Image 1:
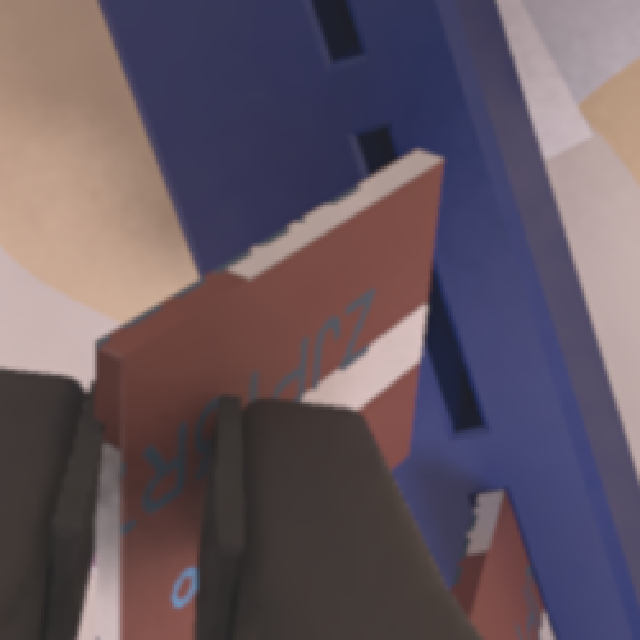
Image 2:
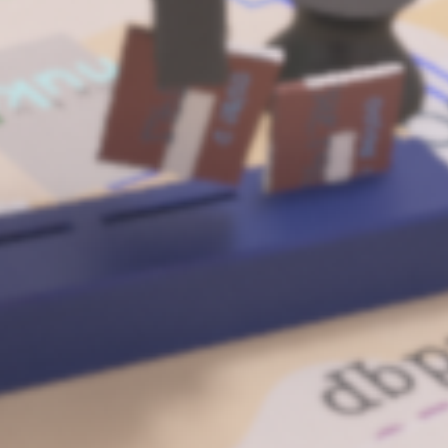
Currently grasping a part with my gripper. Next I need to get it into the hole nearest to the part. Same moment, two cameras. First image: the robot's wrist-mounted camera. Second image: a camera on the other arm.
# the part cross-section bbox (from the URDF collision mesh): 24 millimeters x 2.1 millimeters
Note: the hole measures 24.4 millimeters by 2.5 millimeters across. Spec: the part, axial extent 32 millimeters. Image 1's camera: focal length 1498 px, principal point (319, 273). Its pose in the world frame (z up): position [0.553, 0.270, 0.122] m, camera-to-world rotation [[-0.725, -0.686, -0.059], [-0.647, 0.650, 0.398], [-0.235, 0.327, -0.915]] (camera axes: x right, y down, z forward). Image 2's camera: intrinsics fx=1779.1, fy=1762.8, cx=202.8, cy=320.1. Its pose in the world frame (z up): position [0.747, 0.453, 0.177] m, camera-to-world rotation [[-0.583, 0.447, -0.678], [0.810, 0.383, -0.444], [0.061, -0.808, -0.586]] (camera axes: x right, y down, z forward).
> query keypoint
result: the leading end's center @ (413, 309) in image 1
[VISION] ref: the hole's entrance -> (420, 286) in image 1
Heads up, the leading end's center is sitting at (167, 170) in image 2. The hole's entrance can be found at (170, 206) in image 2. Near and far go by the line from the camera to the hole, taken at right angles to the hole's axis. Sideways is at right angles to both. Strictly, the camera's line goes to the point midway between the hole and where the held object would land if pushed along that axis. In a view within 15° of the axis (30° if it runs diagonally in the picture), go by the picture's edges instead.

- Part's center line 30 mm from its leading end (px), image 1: (131, 519)
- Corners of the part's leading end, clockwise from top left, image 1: (418, 148), (445, 157), (409, 454), (385, 443)
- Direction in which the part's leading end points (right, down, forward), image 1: [0.57, -0.37, 0.74]
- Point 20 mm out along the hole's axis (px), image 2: (176, 101)
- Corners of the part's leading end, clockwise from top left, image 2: (96, 152), (239, 178), (238, 187), (95, 162)
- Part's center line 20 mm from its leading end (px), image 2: (190, 92)
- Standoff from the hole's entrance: 6.7 mm
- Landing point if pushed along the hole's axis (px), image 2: (165, 204)
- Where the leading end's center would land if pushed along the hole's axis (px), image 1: (429, 277)
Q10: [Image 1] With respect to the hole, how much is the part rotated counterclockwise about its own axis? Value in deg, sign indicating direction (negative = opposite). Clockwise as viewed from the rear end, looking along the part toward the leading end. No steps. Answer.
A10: -26.6
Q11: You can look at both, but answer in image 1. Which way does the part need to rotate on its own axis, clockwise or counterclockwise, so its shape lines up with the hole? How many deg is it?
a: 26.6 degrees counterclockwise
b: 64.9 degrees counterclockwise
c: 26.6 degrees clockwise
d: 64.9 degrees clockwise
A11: a
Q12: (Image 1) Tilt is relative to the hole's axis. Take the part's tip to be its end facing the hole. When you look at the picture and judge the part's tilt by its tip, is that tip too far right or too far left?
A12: The tip is too far right.
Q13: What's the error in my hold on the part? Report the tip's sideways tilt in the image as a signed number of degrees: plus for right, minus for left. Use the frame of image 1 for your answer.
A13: 16.7°
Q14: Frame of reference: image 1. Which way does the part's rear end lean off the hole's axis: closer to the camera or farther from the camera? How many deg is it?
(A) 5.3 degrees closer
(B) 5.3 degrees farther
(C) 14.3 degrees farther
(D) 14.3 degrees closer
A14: C
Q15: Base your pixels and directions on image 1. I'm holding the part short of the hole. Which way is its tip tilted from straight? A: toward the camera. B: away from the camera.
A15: A
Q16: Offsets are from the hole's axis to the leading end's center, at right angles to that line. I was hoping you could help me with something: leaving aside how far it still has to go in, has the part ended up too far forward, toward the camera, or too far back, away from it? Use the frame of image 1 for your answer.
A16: forward
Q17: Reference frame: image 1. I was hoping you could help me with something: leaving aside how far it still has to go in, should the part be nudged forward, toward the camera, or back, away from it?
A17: back
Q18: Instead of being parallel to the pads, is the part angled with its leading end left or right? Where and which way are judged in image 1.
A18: Right
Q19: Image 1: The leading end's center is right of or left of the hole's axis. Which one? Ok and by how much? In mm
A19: Right, 0.3 mm
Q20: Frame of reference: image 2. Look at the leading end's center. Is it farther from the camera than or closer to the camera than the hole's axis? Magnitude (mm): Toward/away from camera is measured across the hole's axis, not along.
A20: Farther, 0.6 mm
